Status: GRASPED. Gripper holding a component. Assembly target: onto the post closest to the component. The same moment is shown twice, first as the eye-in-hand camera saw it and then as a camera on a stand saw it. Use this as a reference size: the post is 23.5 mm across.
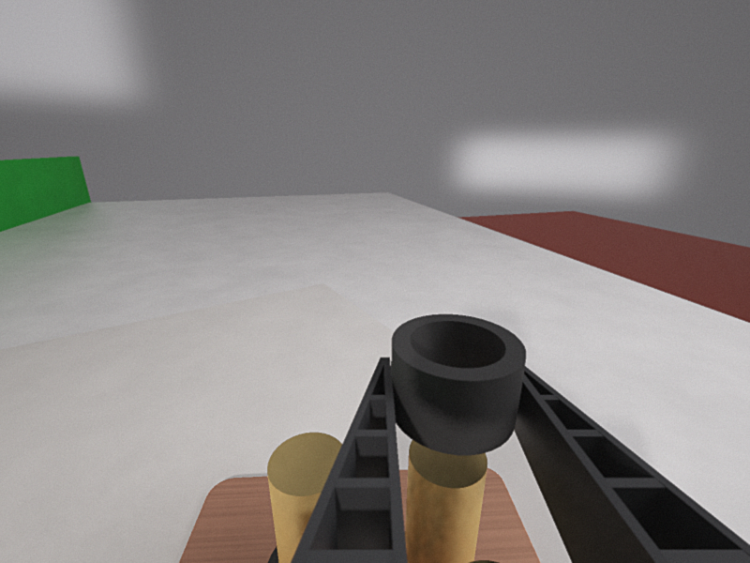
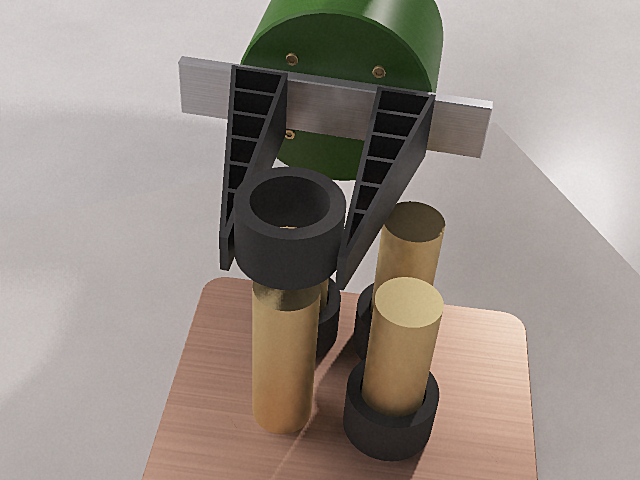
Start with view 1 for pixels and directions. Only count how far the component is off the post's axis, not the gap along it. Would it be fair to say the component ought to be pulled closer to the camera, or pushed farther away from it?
pulled
